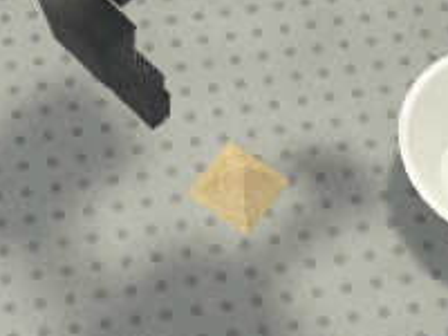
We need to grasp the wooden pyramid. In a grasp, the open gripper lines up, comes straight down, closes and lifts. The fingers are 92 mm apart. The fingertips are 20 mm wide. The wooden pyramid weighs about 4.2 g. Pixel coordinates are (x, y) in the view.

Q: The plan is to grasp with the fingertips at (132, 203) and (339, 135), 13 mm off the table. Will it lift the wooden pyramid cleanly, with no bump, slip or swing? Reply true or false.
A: false
